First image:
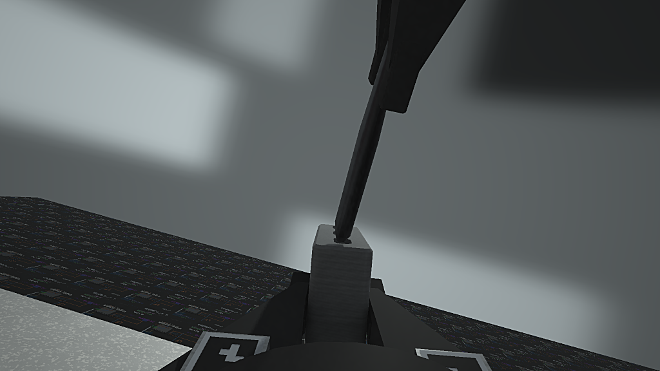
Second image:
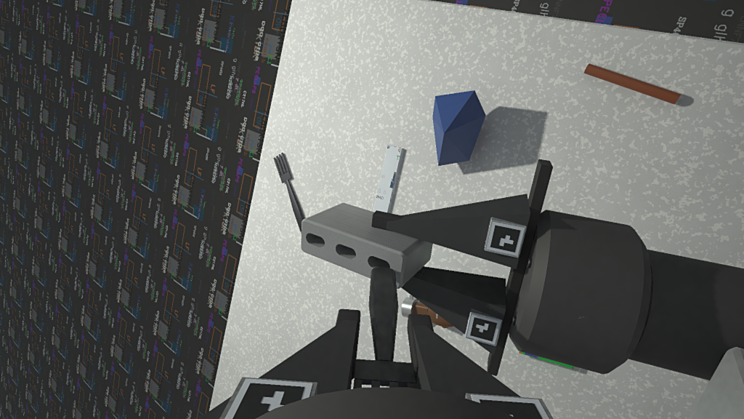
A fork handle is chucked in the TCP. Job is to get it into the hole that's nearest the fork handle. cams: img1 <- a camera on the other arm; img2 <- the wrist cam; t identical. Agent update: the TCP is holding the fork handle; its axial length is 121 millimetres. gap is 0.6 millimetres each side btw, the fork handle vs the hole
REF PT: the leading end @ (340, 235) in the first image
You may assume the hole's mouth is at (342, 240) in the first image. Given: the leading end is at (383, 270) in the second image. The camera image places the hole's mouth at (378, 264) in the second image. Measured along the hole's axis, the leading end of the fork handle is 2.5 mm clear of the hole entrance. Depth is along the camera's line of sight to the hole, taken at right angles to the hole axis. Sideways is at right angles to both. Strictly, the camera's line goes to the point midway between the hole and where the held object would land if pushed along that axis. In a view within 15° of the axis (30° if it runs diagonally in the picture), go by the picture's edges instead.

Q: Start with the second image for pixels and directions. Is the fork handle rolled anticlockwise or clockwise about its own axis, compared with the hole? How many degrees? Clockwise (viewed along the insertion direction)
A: anticlockwise, 4 degrees
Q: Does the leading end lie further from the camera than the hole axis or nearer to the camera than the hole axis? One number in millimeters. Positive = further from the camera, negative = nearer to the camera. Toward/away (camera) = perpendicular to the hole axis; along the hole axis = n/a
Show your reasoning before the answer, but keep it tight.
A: The second image: leading end at (383, 270), hole at (378, 264)
The first image: leading end at (340, 235), hole at (342, 240)
Let g be the gap along the axis, d the offset away from the second image's camera, and s the offset downward in the second image
s ≈ 4.1 mm
In the second image it looks 0.1 mm out along the axis: 0.62 g + 0.79 d - 0.01 s = 0.1
In the first image it looks 1.8 mm out along the axis: 0.99 g + 0.09 d - 0.12 s = 1.8
Solving: g = 2.5 mm, d = -1.8 mm
Answer: -1.8
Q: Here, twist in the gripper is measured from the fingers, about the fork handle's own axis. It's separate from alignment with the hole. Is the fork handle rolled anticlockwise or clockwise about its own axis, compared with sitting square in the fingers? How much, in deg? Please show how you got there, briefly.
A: Across its leading end, its midline runs from (375, 269) to (390, 270)
Square in the fingers, that would run from (375, 269) to (390, 270)
So it's rolled about 0°
Answer: 0 degrees
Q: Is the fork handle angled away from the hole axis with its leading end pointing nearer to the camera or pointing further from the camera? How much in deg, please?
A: further, 25 degrees
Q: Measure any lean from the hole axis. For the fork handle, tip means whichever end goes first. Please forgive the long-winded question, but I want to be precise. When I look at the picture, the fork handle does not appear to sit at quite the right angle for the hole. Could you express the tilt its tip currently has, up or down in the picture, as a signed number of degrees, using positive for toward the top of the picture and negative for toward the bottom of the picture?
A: +16°
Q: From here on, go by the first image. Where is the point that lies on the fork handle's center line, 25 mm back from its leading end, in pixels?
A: (356, 179)
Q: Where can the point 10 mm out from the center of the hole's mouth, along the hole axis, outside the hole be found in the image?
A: (344, 215)
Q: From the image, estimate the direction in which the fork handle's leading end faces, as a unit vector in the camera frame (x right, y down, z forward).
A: [-0.21, 0.86, 0.47]
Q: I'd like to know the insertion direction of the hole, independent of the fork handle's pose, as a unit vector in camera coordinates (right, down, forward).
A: [-0.08, 1.00, 0.00]
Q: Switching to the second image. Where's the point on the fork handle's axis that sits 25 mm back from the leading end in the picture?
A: (383, 290)
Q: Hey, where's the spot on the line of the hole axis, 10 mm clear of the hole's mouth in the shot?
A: (369, 271)
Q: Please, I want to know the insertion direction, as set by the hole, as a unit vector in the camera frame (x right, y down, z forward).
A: [0.51, -0.26, 0.82]
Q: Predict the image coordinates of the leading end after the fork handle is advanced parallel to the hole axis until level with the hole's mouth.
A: (385, 268)
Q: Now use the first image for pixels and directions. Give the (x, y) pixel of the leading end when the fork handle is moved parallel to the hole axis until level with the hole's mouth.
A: (339, 242)
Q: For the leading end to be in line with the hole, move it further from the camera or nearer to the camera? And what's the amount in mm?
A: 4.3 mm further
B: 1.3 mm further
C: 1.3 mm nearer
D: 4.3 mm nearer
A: A
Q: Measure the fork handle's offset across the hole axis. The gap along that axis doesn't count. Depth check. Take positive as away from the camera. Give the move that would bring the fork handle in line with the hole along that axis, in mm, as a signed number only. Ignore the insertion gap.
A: +4.3
